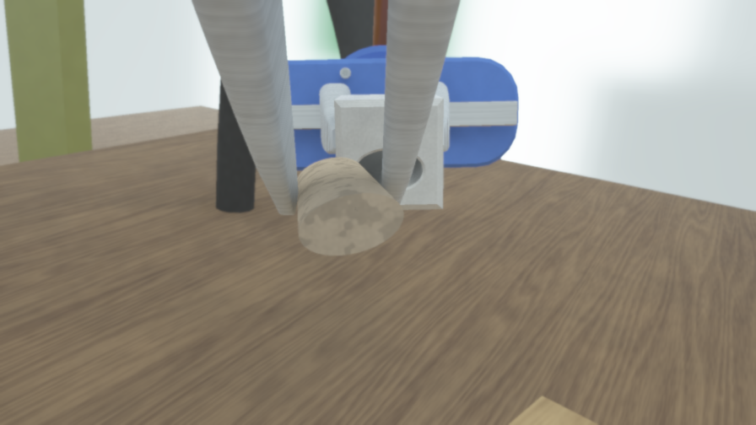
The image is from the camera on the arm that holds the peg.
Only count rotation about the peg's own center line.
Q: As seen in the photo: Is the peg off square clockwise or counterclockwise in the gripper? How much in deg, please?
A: 15 deg counterclockwise
